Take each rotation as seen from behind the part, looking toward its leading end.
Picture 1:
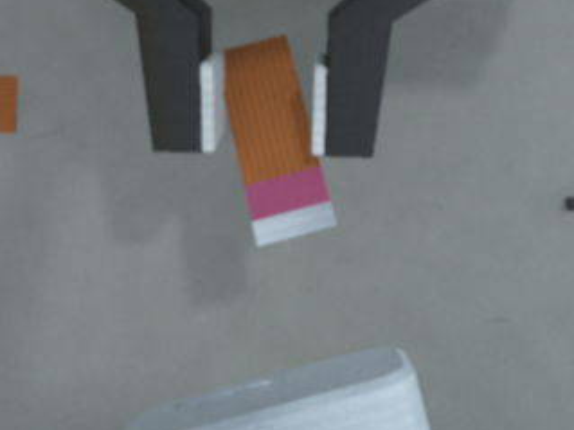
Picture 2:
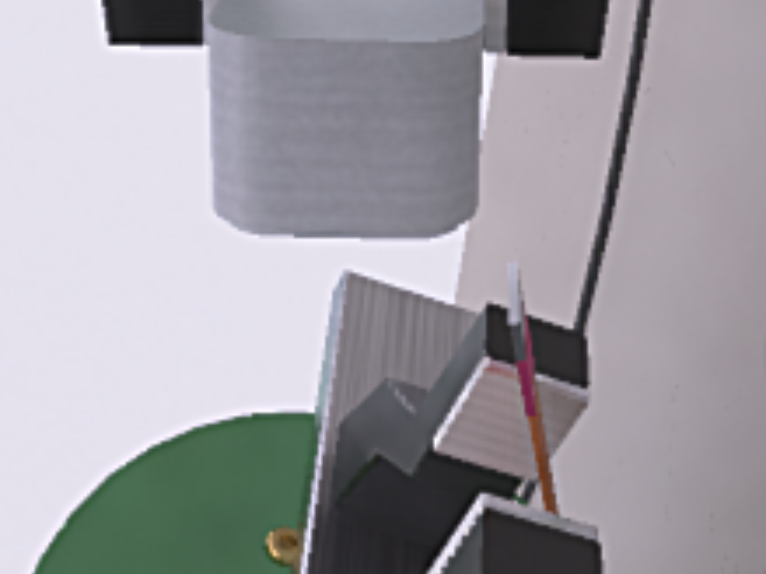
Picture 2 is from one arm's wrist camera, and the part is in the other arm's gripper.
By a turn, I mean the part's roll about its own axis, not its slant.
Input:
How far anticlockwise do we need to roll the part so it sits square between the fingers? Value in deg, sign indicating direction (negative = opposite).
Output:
3
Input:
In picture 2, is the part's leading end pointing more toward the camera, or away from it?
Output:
Toward
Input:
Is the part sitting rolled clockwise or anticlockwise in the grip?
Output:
Clockwise
